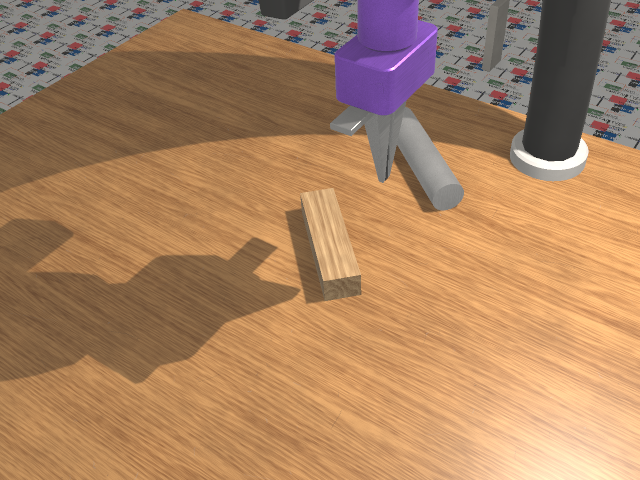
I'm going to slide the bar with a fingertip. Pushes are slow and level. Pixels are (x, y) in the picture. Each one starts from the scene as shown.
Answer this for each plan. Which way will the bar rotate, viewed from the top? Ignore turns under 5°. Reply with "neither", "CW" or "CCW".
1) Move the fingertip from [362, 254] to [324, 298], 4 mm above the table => CW
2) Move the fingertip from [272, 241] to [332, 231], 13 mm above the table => CW
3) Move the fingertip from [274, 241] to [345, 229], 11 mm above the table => CW
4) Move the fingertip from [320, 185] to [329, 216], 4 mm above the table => neither
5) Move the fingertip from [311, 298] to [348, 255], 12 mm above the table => CCW
